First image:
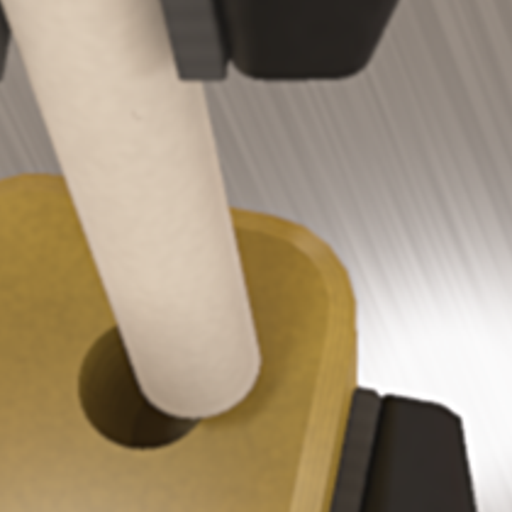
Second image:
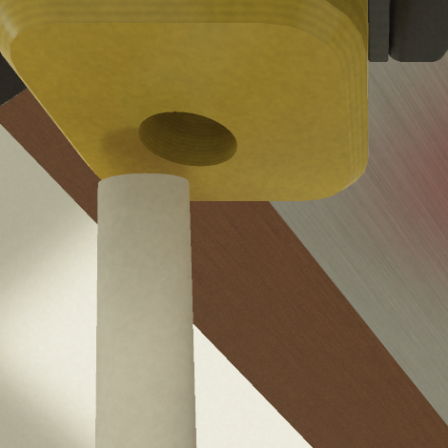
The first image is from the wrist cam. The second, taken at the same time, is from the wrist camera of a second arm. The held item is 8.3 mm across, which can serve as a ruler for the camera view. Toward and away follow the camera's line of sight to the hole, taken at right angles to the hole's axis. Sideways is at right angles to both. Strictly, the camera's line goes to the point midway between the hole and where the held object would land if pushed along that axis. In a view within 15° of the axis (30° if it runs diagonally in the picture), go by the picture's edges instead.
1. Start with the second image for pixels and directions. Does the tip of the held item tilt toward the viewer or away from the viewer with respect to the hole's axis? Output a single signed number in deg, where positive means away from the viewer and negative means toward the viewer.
-14
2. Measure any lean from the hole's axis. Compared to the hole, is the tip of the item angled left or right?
Left.
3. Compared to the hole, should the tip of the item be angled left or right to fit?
Right.
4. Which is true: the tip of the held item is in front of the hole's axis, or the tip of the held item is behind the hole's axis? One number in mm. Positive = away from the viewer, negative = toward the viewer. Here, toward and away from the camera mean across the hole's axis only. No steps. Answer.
2.8
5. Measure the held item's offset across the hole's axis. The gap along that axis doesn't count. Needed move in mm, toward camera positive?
2.8 mm
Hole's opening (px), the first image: (145, 383)
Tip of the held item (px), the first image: (198, 363)
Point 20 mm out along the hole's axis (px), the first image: (95, 320)
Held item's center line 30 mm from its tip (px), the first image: (114, 69)
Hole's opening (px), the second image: (188, 140)
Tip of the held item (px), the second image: (144, 184)
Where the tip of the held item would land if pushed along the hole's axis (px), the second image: (153, 148)
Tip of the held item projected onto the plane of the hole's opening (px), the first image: (204, 375)
